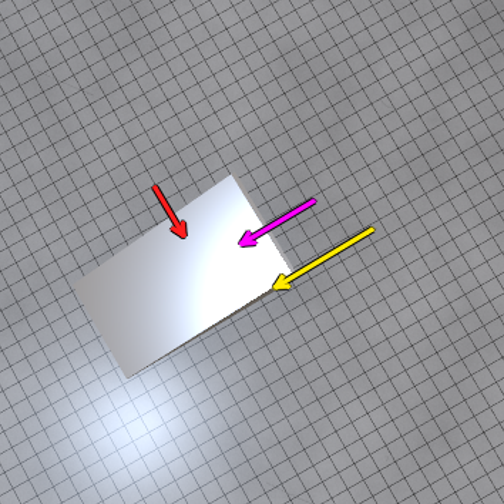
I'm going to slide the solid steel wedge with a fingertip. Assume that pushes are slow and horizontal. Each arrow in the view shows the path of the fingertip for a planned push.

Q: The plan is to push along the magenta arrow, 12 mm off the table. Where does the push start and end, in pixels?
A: From [313, 201] to [241, 243]

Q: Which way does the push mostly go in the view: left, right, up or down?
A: left

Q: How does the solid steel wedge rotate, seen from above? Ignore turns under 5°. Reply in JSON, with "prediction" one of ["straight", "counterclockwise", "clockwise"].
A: {"prediction": "straight"}
